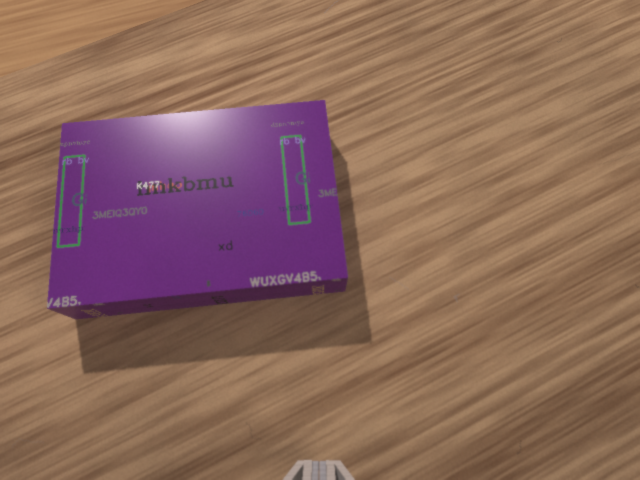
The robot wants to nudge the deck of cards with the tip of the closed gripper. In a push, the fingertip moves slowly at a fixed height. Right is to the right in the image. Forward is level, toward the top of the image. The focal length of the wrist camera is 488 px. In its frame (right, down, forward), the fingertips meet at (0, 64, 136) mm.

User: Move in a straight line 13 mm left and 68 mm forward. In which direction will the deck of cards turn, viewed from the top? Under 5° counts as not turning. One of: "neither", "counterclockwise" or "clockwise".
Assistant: counterclockwise

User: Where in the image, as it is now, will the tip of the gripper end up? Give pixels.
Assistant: (278, 238)

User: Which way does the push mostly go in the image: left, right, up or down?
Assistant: up

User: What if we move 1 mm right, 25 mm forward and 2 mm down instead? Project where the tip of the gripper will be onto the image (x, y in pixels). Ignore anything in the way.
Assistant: (322, 377)

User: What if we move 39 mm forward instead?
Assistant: (319, 328)
